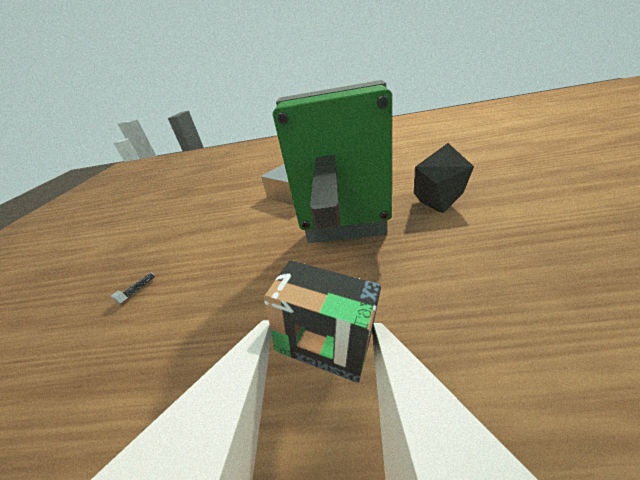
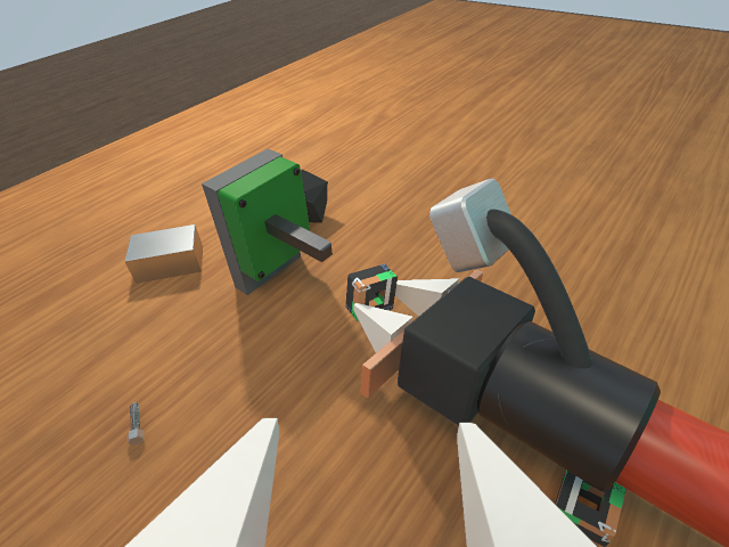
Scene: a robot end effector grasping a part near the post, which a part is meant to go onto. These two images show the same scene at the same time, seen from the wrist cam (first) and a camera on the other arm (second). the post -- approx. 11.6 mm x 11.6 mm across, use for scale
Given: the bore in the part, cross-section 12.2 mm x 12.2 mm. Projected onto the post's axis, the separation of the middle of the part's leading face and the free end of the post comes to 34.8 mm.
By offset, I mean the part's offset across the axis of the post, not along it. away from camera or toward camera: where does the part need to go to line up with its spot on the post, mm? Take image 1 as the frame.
toward camera, 13.1 mm

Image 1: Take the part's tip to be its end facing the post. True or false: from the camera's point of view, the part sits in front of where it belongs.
False

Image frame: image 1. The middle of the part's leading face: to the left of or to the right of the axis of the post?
right

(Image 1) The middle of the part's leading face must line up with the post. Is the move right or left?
left

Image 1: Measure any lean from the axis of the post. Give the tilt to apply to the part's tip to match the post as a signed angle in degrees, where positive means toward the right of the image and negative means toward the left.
-20°

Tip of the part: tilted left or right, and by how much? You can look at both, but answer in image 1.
Right by 20°

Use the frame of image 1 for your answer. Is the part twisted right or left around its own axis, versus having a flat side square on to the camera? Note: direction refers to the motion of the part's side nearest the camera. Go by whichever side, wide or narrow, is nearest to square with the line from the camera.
left

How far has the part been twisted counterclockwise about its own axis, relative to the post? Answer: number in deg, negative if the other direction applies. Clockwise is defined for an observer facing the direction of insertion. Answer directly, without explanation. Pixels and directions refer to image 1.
-9

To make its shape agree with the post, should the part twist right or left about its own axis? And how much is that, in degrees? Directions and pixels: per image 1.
left, 9°
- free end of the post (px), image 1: (325, 217)
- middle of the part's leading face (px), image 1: (331, 302)
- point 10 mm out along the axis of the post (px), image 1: (325, 230)
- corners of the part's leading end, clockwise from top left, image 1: (288, 258), (382, 284), (369, 341), (294, 315)
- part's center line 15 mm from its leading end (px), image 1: (315, 339)
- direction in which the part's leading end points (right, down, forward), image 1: [0.36, -0.58, 0.73]
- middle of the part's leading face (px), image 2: (365, 285)
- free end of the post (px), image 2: (327, 252)
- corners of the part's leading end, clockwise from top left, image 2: (347, 274), (385, 263), (381, 296), (345, 307)
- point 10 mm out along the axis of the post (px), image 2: (337, 258)
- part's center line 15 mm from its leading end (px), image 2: (376, 298)
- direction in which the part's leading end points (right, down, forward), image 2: [-0.50, -0.55, 0.67]
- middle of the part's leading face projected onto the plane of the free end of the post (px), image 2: (329, 266)
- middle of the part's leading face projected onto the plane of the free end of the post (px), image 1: (330, 242)
